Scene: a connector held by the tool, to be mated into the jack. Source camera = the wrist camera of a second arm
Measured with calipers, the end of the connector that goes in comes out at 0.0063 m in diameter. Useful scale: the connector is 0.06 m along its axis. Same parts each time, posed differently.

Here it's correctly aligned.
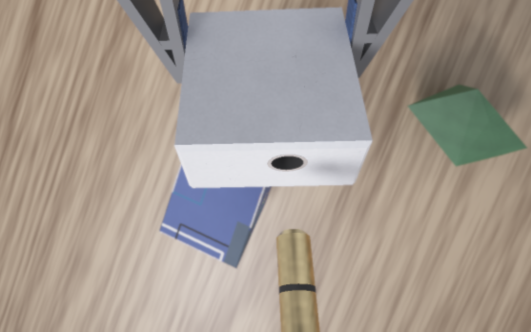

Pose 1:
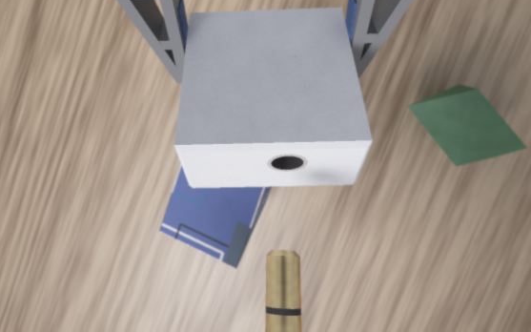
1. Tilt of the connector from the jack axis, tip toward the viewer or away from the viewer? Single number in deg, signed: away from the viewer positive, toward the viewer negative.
-12
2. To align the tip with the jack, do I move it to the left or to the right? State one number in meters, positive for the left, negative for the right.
-0.0020
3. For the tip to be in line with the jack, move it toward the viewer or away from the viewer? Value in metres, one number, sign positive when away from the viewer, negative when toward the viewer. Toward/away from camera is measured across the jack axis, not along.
-0.0025
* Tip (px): (283, 250)
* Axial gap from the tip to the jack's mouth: 0.0162 m

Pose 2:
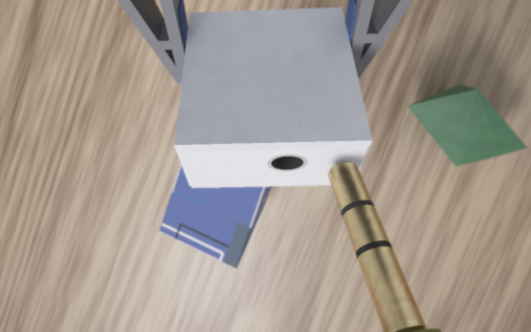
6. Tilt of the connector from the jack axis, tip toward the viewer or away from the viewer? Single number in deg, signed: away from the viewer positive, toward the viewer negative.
7
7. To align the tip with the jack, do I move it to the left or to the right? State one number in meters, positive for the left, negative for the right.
0.0108
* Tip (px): (340, 167)
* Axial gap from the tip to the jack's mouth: 0.0014 m

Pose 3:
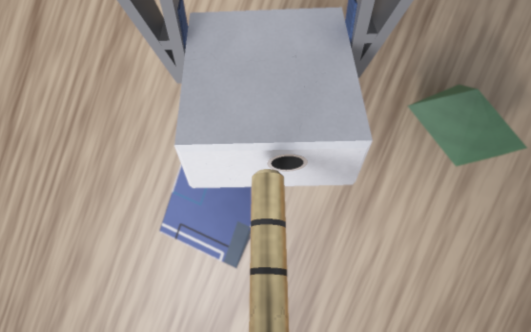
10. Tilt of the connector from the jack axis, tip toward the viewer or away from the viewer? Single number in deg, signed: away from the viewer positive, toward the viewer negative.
-6
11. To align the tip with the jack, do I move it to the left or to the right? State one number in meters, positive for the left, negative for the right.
-0.0040
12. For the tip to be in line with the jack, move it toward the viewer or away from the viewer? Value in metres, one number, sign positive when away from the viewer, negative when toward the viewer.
0.0057
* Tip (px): (267, 172)
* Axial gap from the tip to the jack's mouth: 0.0044 m

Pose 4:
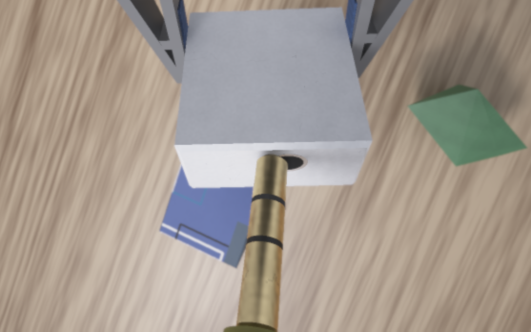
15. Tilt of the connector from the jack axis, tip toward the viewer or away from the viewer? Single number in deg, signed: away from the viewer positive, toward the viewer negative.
8
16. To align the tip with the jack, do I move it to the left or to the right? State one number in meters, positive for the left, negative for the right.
-0.0030
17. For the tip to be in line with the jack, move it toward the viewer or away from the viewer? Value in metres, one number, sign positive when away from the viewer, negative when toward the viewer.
0.0033
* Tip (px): (272, 160)
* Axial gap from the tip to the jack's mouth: 0.0008 m

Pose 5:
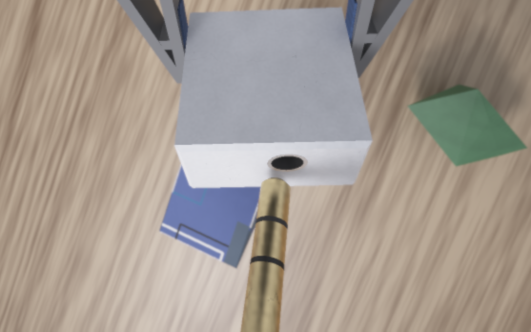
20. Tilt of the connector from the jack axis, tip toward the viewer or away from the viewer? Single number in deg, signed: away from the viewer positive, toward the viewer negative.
10
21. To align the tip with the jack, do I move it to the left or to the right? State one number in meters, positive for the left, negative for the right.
-0.0026
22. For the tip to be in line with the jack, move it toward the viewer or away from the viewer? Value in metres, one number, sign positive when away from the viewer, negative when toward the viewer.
-0.0044
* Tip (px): (276, 183)
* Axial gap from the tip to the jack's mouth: 0.0024 m

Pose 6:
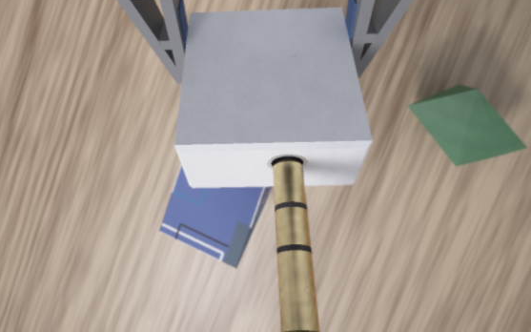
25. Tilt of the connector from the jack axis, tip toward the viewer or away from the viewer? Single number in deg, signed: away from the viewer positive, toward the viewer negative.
0
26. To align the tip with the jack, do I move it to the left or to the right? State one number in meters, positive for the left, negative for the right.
0.0000
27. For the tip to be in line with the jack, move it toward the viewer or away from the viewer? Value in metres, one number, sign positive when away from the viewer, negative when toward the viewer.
0.0000
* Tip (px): (287, 163)
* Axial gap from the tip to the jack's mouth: 0.0002 m

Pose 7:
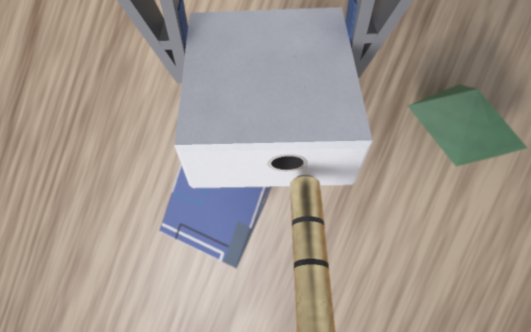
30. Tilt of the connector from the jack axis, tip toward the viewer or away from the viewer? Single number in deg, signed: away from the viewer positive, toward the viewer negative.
4
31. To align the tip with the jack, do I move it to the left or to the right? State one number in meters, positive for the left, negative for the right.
0.0033
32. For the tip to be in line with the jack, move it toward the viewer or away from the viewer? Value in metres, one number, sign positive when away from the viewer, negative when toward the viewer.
-0.0035
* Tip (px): (304, 179)
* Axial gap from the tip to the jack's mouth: 0.0023 m
